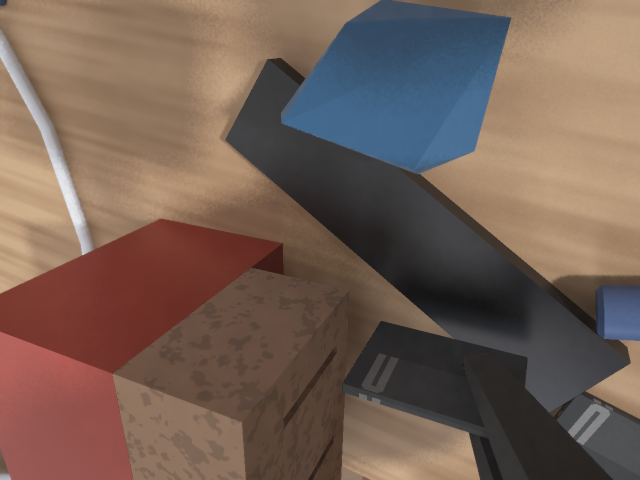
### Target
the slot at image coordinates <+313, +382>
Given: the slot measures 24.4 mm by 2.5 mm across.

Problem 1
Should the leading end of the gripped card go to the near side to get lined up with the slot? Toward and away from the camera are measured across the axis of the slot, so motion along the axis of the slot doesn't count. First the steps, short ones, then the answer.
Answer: Leading end at (362, 352), slot at (313, 382)
Gap along the axis ≈ 6.0 mm
Pushed straight in, it lands at (336, 345)
Its miss has a component of 12.9 px to the far side
Scale that way ≈ 1.5 px/mm
Offset = 12.9 / 1.5 = 8.6 mm
Final answer: Yes
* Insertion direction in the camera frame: [-0.91, -0.18, 0.37]
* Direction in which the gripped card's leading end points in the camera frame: [-0.91, -0.18, 0.37]
